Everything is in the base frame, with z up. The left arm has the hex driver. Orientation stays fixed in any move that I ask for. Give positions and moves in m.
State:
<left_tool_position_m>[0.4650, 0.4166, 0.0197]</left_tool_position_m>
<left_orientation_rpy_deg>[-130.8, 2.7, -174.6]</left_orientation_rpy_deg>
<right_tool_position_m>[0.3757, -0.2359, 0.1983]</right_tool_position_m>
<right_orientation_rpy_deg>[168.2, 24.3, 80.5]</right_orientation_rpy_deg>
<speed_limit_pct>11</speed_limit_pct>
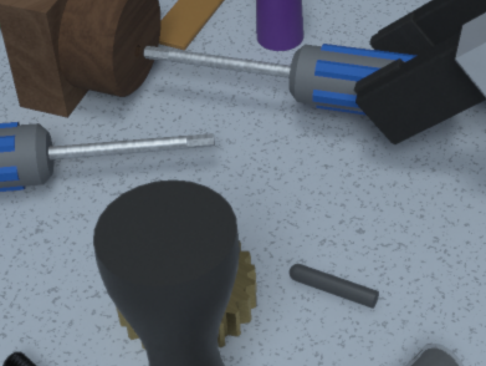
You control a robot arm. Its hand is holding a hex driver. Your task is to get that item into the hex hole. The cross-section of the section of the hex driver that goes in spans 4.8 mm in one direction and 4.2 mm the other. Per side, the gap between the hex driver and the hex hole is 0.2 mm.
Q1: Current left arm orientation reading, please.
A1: [-130.8, 2.7, -174.6]
